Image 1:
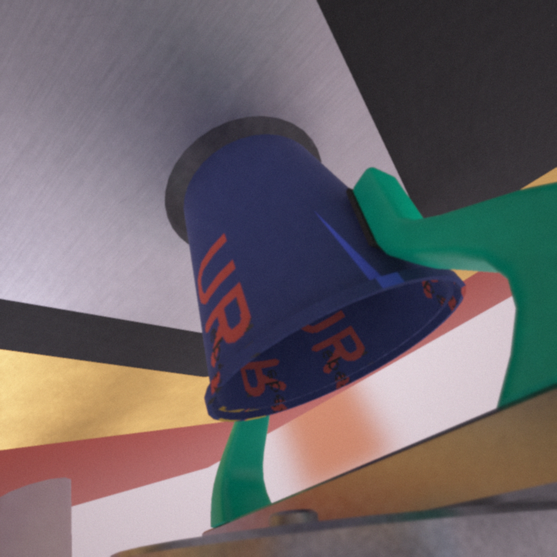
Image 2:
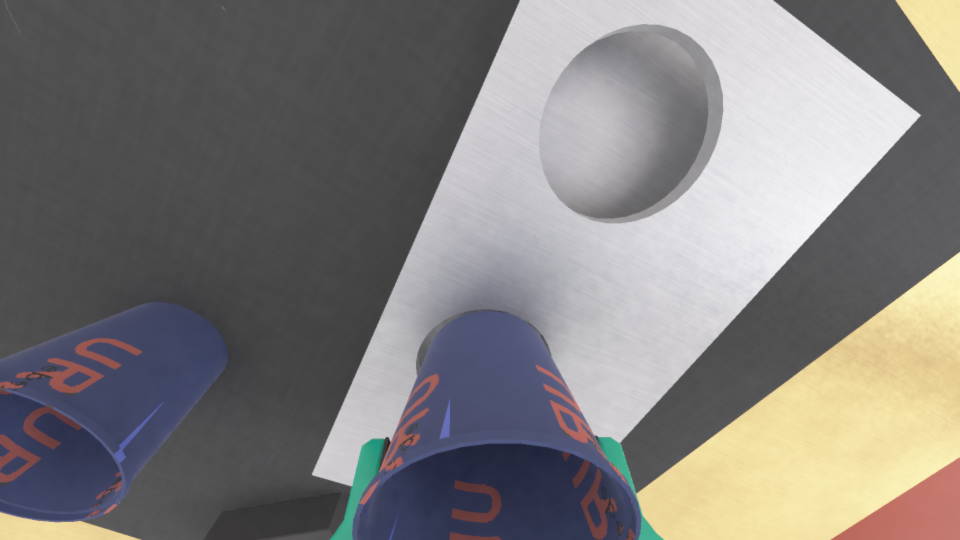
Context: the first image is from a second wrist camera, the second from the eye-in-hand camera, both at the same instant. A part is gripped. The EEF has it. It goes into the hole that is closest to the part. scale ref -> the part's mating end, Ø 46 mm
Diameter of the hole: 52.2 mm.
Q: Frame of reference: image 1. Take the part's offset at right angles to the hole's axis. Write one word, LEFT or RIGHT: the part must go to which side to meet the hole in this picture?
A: LEFT

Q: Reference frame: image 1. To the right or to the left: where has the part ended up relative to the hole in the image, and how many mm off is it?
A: To the right, 1 mm

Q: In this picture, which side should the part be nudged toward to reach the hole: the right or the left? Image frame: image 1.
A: It should be nudged toward the left.

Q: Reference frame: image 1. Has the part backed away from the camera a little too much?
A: Yes
